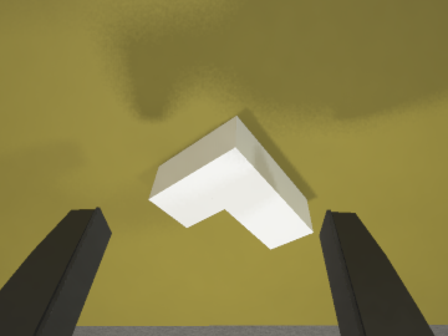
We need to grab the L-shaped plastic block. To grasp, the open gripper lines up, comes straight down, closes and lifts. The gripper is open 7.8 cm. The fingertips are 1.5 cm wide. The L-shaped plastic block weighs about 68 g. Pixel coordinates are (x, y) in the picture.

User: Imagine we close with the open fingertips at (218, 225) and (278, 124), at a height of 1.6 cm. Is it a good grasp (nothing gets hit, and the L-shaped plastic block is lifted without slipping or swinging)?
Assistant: Yes.
